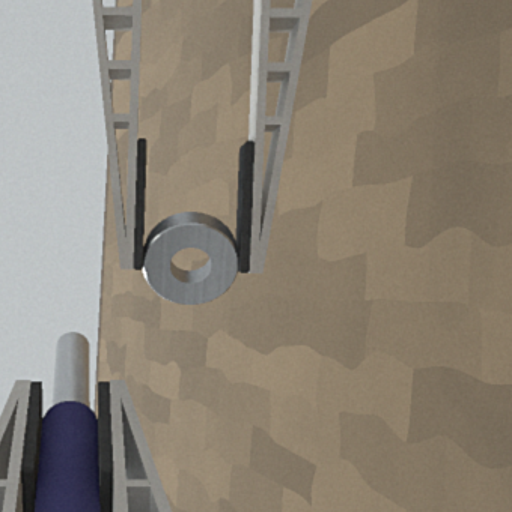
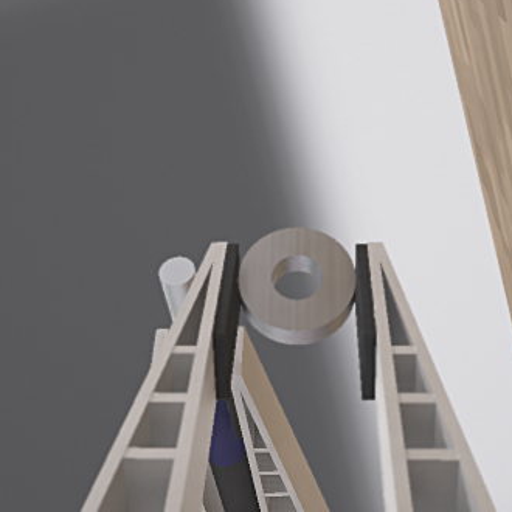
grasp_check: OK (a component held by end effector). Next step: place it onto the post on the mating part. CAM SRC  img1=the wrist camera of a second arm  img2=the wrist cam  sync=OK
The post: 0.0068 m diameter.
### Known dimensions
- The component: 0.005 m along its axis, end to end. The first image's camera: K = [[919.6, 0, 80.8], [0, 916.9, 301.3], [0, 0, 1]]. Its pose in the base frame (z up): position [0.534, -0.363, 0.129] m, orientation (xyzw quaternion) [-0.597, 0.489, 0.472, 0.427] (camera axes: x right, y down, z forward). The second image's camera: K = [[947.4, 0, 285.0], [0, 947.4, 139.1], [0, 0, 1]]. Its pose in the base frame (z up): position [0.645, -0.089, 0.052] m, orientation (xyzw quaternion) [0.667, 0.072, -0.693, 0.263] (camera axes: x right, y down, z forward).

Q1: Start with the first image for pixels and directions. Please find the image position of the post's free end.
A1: (72, 347)
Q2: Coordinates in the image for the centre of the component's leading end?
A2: (190, 265)
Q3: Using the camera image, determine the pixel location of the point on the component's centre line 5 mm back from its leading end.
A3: (190, 253)
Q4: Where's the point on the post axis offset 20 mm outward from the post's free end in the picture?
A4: (74, 305)
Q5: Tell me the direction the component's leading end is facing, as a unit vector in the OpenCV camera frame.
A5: [-0.07, 0.54, -0.84]
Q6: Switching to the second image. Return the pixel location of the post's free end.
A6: (176, 271)
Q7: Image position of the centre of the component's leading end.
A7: (297, 292)
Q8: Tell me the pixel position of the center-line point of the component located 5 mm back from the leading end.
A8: (297, 277)
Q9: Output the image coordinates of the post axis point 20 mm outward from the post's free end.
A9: (156, 199)
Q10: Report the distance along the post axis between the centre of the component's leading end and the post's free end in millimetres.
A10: 9.9 mm
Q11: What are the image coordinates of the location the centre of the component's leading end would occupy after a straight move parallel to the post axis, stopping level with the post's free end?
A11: (302, 326)
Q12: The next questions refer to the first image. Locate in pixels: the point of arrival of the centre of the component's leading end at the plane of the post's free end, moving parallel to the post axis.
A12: (195, 285)
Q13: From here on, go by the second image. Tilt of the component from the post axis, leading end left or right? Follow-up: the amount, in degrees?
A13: 2.0° left
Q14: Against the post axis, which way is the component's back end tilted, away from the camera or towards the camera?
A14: Towards
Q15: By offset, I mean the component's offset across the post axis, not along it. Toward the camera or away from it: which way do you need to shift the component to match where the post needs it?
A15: Away
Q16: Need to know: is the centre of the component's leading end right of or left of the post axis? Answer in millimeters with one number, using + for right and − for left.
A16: 20.2
